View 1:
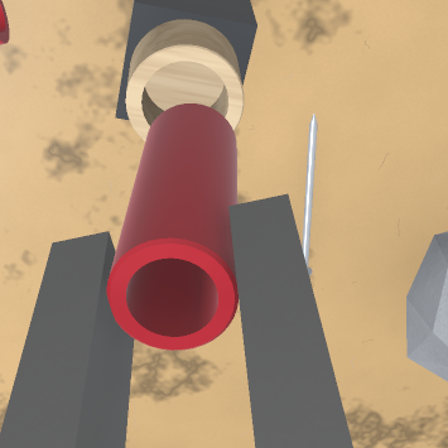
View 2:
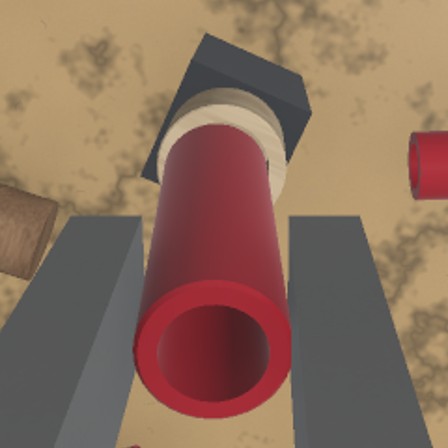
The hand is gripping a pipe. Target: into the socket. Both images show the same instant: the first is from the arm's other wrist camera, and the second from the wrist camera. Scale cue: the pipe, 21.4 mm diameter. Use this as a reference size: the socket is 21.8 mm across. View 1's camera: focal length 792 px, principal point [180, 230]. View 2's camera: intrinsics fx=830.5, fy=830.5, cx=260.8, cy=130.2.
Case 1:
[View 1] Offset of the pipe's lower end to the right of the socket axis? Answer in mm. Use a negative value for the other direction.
1
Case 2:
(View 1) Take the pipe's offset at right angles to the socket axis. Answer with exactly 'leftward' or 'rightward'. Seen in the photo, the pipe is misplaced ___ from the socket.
rightward
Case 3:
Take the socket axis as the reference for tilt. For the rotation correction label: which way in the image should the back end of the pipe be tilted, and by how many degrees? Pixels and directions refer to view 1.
Right, 4°
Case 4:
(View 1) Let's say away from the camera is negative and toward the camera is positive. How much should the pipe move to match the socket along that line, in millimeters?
+4 mm
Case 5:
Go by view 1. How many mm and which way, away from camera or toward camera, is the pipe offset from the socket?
4 mm away from the camera.
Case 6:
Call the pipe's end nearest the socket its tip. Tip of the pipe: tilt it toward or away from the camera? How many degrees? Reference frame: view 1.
Toward, 4°
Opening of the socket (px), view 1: [185, 103]
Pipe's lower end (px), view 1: [191, 147]
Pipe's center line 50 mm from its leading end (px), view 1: [178, 250]
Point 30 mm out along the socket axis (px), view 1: [186, 156]
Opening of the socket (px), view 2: [221, 168]
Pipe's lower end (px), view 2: [215, 172]
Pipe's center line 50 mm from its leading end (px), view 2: [214, 293]
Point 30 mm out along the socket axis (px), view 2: [214, 211]
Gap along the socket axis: 17 mm
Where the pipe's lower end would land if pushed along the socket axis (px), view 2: [219, 151]
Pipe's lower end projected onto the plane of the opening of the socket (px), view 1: [190, 117]
